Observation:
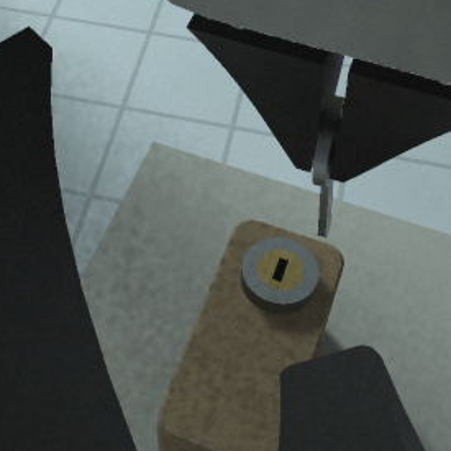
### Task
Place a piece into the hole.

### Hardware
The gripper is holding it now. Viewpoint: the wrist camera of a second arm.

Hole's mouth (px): [280, 269]
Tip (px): [324, 233]
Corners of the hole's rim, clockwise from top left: [279, 257], [288, 260], [281, 282], [271, 278]
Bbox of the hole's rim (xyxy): [271, 257, 288, 282]
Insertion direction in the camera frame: [0.00, 0.65, 0.76]
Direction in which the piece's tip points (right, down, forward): [0.10, 0.67, 0.73]
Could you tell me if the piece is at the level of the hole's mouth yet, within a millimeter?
No
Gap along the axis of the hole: 18.9 mm
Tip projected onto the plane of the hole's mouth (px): [314, 272]
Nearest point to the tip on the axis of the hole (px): [288, 230]
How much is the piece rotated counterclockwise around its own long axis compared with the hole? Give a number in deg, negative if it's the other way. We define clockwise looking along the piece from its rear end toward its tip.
0
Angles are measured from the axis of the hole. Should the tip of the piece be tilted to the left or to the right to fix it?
The tip should be tilted to the left.
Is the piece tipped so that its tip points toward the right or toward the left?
Its tip points toward the right.
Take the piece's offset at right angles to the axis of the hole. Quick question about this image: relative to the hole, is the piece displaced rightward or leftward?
It's displaced rightward.
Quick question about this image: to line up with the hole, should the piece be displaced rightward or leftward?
It should be displaced leftward.
